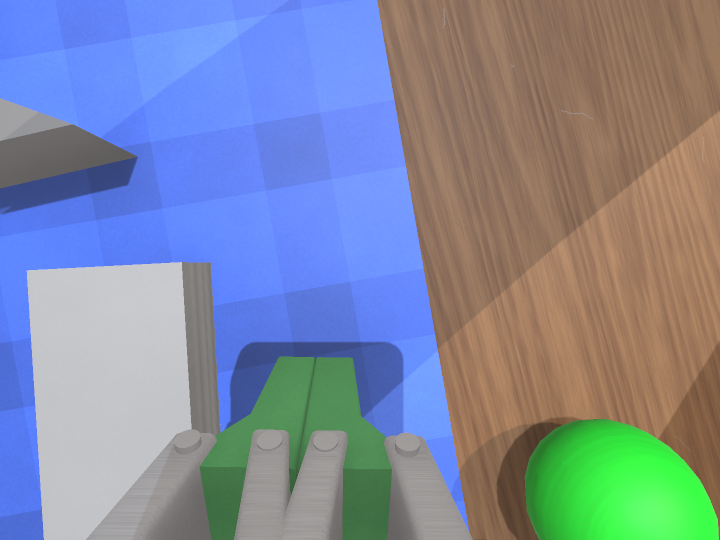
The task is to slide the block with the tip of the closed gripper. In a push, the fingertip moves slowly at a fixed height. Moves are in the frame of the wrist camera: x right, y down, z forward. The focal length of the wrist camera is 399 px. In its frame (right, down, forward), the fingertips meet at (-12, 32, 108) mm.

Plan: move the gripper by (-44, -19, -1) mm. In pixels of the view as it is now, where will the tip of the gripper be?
(153, 319)

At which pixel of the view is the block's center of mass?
(134, 391)

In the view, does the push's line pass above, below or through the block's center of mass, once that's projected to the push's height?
Above it

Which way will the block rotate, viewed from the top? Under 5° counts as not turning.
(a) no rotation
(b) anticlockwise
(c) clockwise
b
